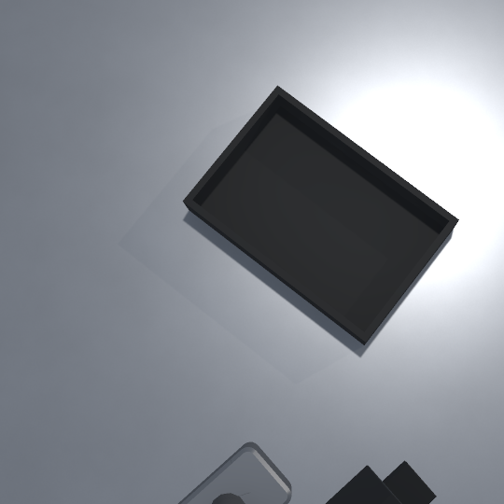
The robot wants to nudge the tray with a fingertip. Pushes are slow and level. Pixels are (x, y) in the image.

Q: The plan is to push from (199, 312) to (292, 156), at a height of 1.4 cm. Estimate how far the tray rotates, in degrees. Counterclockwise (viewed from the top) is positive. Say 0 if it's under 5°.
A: -39
